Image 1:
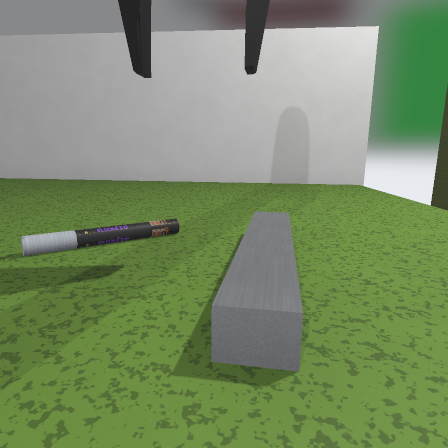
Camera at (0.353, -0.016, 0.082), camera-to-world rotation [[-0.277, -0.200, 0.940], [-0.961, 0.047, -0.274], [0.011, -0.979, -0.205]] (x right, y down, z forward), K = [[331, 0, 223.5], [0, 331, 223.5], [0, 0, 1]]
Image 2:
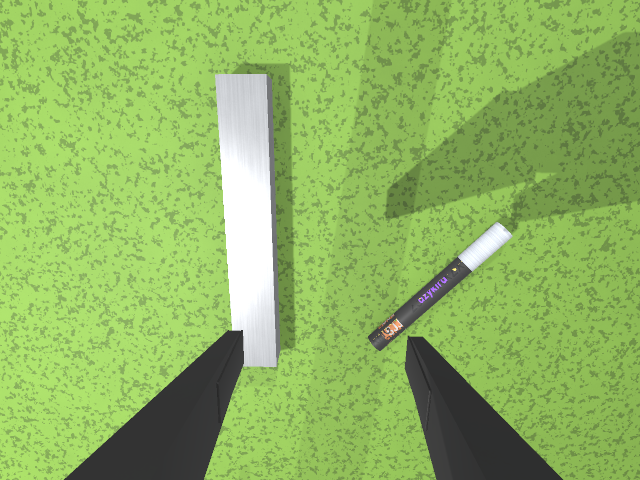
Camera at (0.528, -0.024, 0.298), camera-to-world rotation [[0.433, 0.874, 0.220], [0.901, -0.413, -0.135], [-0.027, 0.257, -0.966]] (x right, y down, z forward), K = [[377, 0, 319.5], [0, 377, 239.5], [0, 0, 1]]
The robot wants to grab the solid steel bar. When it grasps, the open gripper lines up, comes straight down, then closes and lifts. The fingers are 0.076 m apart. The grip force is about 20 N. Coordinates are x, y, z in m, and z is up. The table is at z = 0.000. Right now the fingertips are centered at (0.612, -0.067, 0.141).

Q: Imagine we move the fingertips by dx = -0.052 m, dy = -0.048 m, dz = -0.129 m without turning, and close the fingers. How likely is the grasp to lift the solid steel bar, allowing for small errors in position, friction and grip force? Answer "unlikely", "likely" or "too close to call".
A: likely

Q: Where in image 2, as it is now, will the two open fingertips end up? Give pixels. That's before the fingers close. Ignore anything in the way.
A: (195, 229) and (291, 232)

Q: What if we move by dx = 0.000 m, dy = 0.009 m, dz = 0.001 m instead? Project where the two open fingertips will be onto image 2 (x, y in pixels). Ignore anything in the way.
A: (260, 339) and (424, 345)

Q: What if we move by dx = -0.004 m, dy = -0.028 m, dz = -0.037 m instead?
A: (212, 323) and (345, 328)
